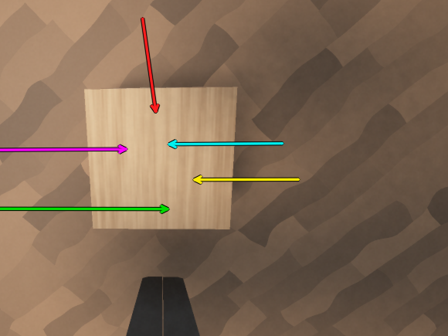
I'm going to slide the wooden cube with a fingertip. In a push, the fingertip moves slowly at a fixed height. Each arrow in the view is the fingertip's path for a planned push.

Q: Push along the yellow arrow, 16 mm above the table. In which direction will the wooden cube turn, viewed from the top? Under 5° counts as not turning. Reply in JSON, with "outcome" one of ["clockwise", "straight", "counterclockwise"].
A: {"outcome": "clockwise"}

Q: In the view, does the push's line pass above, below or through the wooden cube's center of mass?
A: Below it

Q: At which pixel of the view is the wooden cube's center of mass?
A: [160, 148]

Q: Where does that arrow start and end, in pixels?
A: From [298, 179] to [194, 179]
